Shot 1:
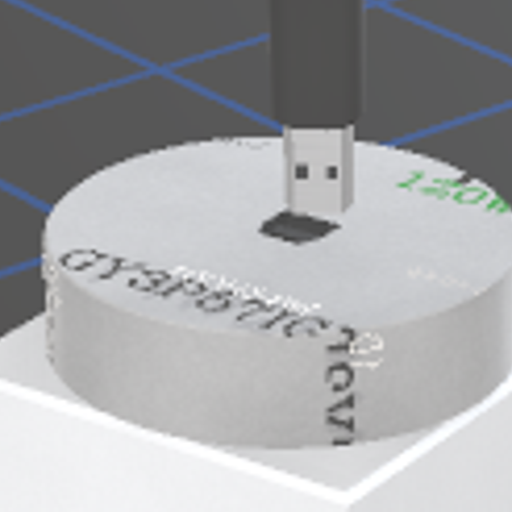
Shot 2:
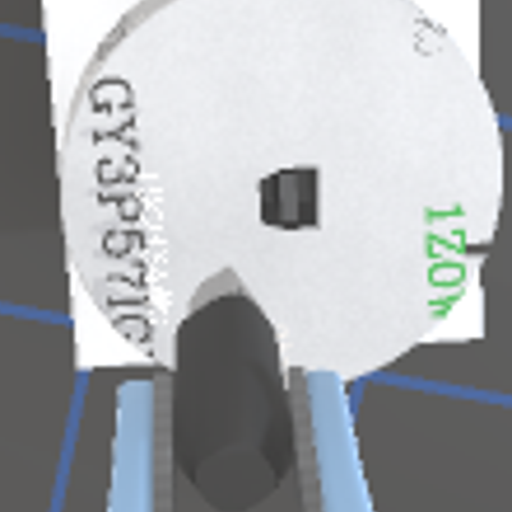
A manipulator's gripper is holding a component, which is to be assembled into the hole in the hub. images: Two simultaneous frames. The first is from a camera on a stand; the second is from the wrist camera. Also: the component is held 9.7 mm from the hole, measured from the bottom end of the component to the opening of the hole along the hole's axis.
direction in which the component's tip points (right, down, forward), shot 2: [0.11, -0.35, 0.93]
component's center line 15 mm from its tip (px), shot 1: [317, 86]
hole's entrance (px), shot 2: [289, 199]
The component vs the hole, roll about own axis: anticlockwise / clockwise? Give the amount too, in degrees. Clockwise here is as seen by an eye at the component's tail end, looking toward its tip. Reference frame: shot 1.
31 degrees anticlockwise
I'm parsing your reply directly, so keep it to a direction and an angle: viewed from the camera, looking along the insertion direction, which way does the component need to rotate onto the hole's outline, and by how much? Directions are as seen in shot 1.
clockwise 31°
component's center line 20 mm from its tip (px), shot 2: [227, 366]
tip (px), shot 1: [319, 201]
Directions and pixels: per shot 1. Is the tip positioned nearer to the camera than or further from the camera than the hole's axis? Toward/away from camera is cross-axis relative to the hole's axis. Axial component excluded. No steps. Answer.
nearer
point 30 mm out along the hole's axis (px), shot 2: [319, 275]
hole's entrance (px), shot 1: [296, 228]
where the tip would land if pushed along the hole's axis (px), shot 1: [318, 276]
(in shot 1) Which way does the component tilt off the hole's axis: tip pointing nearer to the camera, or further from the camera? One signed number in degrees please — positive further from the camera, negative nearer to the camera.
3
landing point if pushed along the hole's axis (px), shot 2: [218, 277]
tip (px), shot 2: [223, 303]
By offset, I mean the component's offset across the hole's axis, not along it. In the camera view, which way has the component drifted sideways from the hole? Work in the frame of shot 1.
To the right
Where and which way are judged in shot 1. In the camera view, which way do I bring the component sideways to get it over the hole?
To the left
